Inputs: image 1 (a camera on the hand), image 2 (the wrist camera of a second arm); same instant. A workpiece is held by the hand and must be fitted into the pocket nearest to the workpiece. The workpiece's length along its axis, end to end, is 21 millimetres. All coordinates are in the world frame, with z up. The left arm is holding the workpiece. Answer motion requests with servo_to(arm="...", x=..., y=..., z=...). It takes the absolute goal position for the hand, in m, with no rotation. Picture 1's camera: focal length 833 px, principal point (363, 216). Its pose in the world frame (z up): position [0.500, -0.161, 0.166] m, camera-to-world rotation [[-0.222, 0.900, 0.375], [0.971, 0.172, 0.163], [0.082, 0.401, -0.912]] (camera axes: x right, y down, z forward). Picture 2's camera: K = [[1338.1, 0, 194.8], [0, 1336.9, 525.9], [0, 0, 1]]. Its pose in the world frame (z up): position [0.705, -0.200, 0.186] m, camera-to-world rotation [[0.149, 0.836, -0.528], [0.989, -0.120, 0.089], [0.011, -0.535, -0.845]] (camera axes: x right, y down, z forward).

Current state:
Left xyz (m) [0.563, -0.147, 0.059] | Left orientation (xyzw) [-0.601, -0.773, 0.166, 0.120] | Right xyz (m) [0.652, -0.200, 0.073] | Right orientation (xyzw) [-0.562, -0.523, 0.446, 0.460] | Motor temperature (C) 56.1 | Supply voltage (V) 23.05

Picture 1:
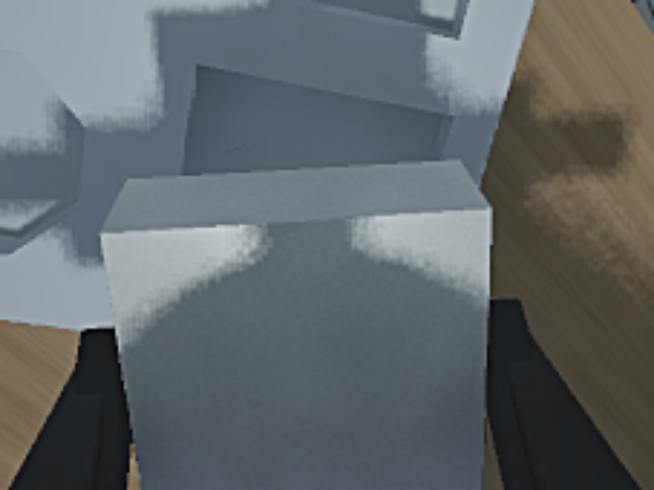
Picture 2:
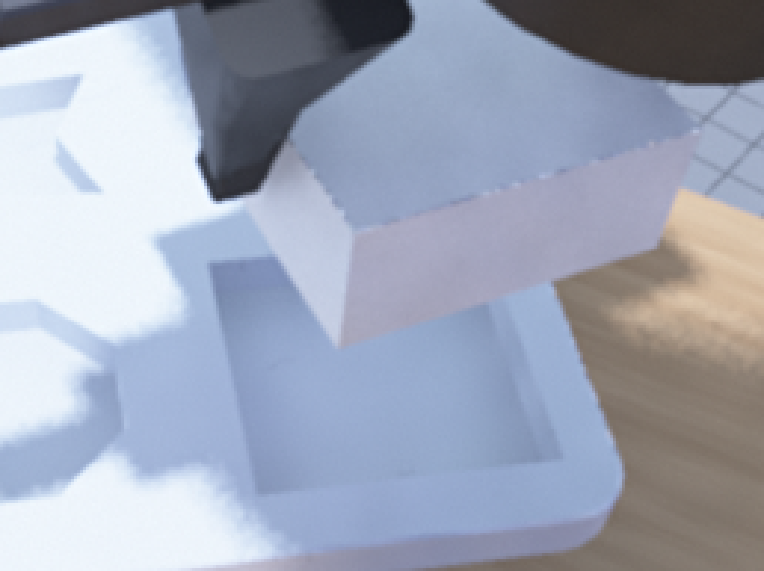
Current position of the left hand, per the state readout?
[0.563, -0.147, 0.059]
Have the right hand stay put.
servo_to(arm="right", x=0.652, y=-0.200, z=0.073)
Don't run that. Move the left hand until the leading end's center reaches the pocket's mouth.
servo_to(arm="left", x=0.562, y=-0.147, z=0.019)
